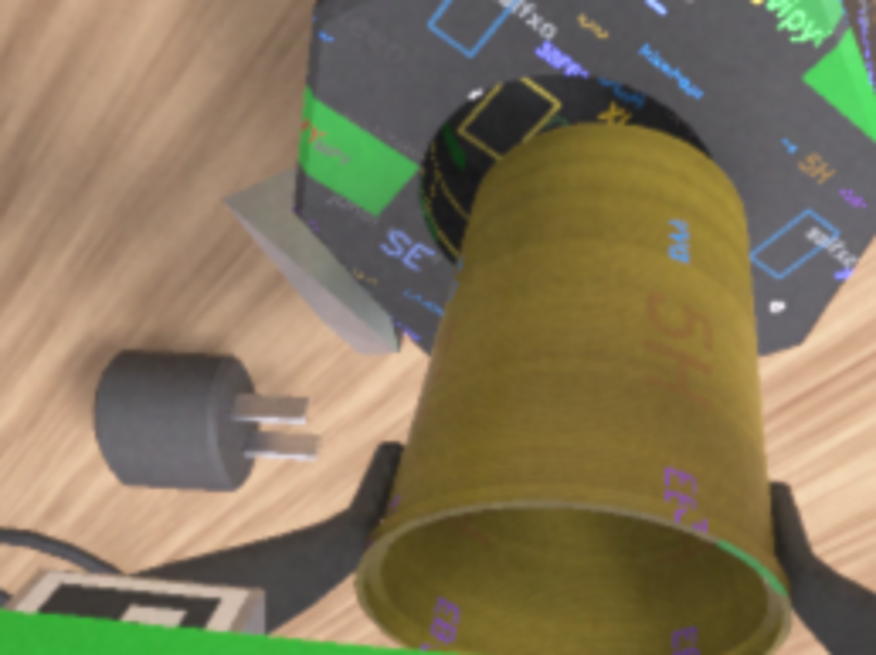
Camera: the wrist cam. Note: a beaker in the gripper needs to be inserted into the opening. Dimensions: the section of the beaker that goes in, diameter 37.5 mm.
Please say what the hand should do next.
Swing the beaker's back end 4° closer to the camera, pivoting on its tip. Shift the beaker 5.6 mm left and 2.6 mm closer to the camera. Then push it straight in.
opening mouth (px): (570, 208)
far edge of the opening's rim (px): (561, 315)
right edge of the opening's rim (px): (720, 223)
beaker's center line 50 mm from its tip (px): (577, 553)
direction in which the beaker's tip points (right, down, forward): [0.08, -0.83, 0.55]
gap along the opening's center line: 1.4 mm
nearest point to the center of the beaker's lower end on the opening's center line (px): (569, 215)
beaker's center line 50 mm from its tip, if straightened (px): (584, 538)
